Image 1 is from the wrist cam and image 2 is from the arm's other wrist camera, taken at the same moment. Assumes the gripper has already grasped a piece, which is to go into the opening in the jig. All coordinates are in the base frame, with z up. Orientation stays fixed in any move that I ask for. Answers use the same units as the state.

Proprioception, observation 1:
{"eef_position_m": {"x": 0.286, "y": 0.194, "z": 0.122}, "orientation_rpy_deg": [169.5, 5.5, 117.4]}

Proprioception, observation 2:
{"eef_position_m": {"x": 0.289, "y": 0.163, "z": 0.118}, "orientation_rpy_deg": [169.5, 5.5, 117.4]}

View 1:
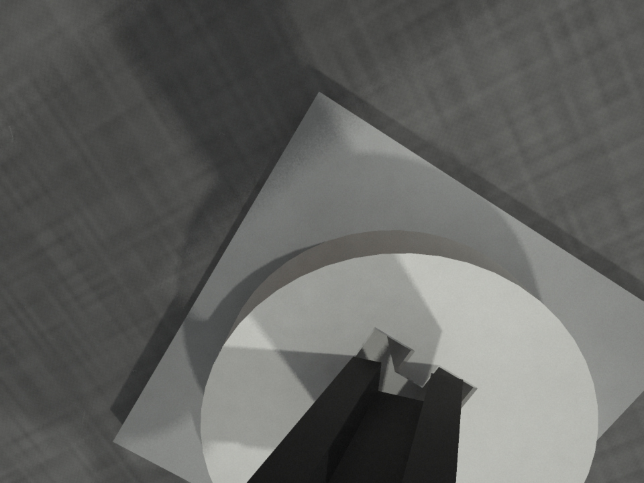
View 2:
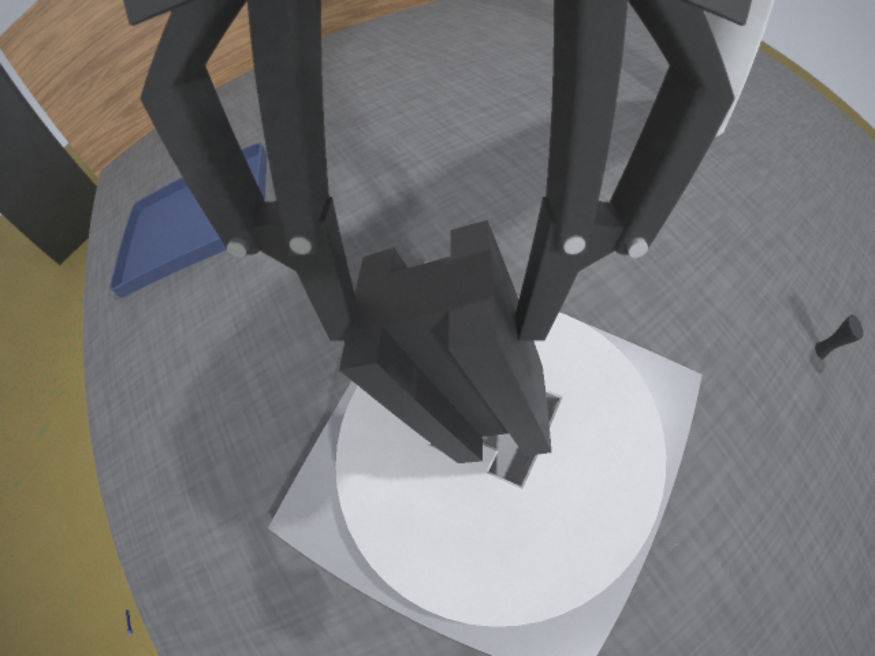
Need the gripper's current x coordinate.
0.289 m
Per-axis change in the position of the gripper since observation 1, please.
{"x": 0.003, "y": -0.031, "z": -0.004}
